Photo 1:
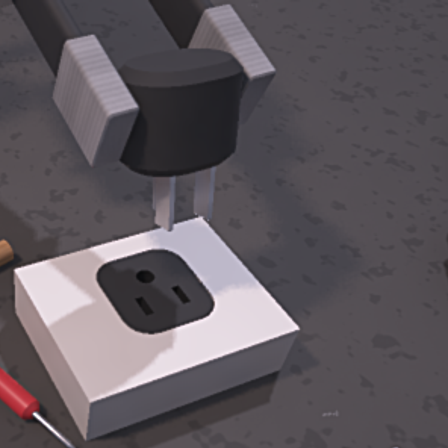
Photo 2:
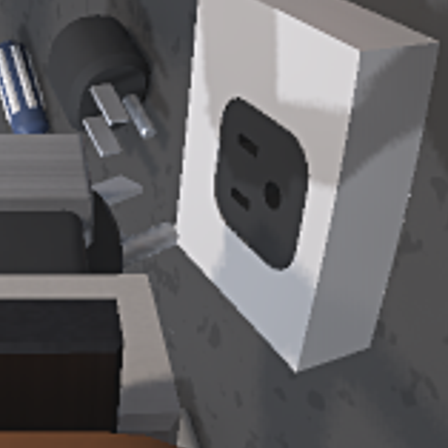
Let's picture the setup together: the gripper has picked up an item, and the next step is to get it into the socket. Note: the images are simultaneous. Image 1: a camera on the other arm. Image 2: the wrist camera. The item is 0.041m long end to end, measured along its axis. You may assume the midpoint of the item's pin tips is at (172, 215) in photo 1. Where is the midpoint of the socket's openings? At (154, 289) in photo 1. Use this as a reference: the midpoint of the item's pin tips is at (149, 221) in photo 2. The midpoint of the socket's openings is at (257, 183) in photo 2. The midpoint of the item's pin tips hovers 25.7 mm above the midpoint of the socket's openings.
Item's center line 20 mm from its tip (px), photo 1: (175, 144)
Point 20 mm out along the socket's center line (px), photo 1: (164, 239)
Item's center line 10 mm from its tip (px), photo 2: (109, 238)
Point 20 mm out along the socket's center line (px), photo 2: (171, 198)
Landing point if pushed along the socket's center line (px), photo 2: (261, 200)
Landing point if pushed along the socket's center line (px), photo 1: (159, 281)
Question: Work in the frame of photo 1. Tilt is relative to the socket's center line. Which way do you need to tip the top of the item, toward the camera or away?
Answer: toward
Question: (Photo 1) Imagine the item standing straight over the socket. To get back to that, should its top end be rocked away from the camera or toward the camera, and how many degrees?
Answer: Toward the camera, 14 degrees.
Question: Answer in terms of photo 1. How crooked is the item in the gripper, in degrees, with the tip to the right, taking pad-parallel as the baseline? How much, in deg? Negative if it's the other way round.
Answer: -2
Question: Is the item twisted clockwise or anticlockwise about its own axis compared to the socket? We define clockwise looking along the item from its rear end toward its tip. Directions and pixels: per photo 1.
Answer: Anticlockwise
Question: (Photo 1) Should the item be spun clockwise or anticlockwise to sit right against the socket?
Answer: clockwise
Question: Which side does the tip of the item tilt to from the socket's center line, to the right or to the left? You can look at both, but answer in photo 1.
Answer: Right
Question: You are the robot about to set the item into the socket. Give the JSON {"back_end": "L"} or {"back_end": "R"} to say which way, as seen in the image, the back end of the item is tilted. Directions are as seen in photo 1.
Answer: {"back_end": "L"}
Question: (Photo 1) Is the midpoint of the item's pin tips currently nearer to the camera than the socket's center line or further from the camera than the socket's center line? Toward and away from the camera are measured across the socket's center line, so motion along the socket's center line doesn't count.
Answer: Further
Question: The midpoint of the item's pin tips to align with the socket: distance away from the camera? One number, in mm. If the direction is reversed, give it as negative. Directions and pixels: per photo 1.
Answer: -4
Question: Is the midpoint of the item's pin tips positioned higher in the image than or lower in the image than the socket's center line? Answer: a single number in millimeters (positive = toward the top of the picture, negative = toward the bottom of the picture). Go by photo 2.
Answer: -4
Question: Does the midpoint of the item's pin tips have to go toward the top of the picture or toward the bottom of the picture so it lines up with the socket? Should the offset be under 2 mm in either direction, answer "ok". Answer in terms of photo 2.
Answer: Up
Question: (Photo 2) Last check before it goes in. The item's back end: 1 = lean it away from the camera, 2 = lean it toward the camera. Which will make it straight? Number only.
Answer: 1
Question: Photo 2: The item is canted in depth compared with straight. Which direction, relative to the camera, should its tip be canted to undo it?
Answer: Toward the camera
